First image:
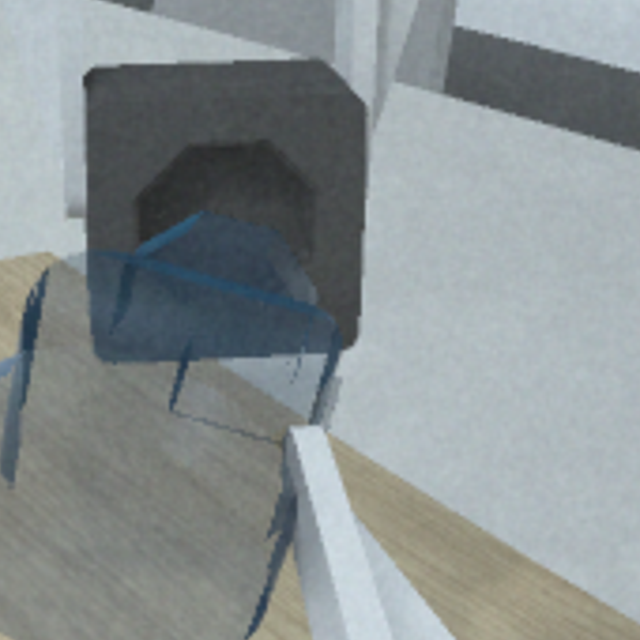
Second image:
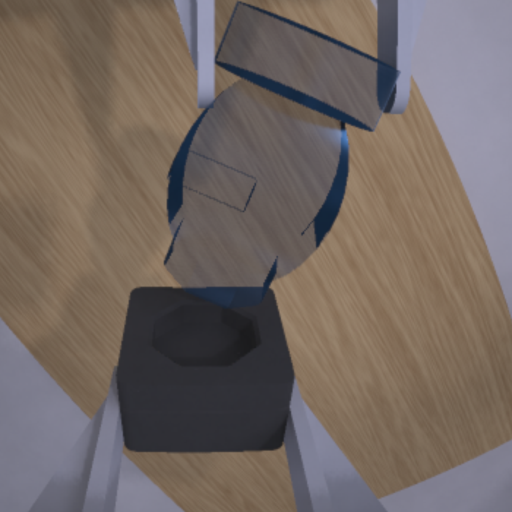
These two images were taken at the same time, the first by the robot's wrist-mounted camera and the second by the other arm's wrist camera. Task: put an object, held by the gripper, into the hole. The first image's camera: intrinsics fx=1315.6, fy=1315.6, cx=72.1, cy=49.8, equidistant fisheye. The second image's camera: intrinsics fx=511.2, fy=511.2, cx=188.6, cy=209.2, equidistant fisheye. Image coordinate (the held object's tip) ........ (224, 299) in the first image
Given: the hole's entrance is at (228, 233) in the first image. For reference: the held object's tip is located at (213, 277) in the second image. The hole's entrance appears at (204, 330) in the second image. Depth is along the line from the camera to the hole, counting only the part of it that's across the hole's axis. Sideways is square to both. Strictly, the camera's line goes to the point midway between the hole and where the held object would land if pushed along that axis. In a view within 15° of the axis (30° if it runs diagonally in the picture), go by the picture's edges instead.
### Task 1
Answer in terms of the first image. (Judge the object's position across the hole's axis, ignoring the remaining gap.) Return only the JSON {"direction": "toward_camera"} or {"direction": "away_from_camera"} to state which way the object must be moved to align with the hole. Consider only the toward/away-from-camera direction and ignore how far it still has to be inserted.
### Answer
{"direction": "toward_camera"}

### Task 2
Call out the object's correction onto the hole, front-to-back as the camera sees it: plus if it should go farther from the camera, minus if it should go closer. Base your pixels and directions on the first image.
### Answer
-4 mm

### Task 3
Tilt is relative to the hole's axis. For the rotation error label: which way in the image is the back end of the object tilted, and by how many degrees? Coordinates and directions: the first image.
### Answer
Left, 19°

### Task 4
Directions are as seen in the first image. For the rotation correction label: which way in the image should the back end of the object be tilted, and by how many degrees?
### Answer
Right, 19°

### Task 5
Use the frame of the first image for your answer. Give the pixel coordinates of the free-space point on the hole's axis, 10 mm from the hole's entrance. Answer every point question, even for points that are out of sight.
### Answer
(238, 258)

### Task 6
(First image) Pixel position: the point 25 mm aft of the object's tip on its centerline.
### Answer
(175, 382)

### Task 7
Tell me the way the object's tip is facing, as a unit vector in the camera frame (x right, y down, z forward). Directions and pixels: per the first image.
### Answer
[0.33, -0.22, 0.92]

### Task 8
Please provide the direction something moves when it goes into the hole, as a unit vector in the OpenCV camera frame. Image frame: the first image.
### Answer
[-0.02, -0.20, 0.98]

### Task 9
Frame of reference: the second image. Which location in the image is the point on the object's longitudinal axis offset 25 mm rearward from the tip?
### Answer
(255, 185)

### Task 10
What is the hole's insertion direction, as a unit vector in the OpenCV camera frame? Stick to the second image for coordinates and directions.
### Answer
[0.00, 0.91, 0.41]

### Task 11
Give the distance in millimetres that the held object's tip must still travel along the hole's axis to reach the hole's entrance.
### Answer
12 mm

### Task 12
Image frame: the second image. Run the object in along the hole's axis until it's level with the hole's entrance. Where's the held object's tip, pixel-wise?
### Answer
(212, 318)

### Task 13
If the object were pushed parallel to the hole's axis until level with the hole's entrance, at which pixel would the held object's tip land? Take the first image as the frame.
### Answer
(212, 266)
